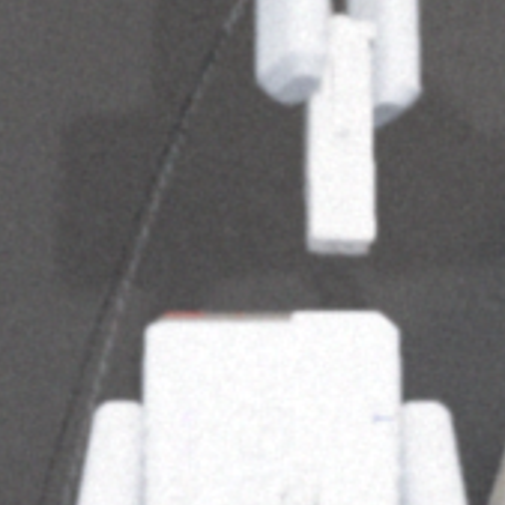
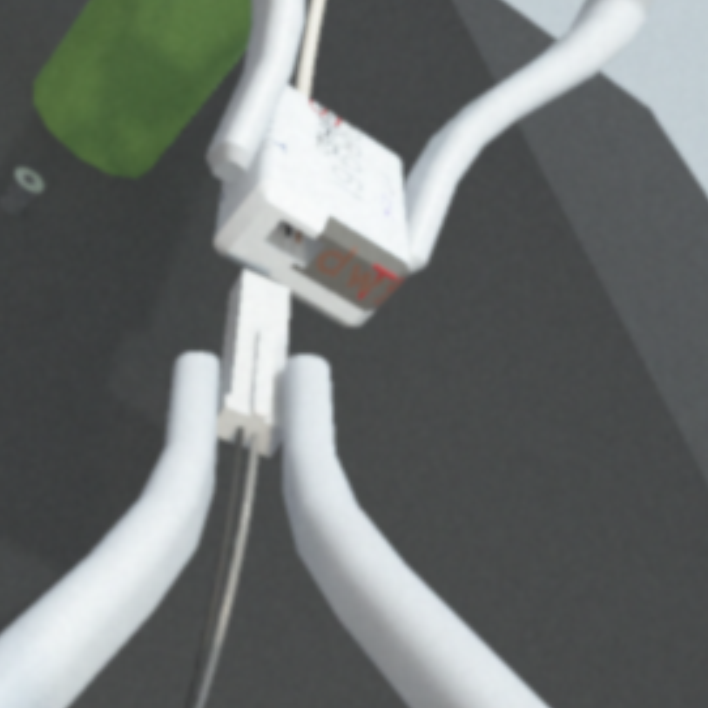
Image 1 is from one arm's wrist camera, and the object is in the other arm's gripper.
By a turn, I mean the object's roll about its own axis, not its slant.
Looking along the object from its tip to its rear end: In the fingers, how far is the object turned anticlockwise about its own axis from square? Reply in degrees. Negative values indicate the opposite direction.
+25
